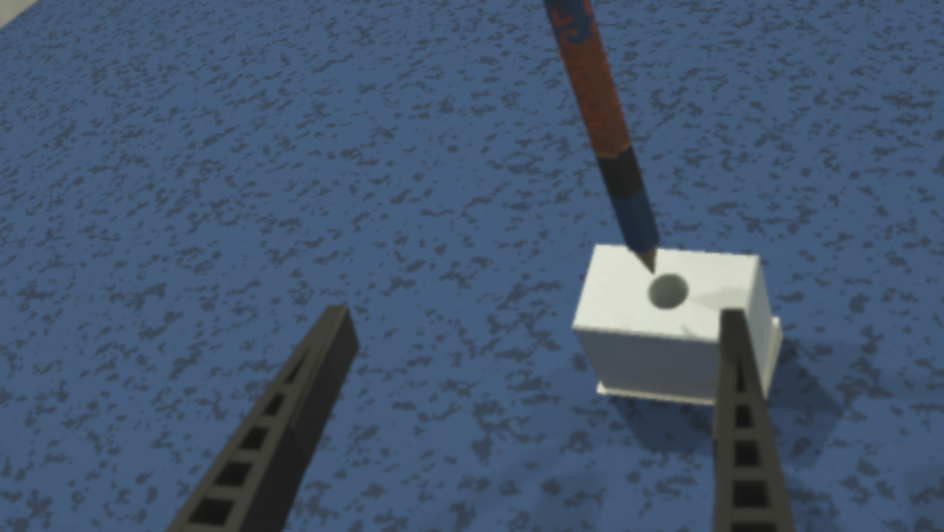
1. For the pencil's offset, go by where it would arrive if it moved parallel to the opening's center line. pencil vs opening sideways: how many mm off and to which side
1.7 mm, left
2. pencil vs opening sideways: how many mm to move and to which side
1.7 mm, right
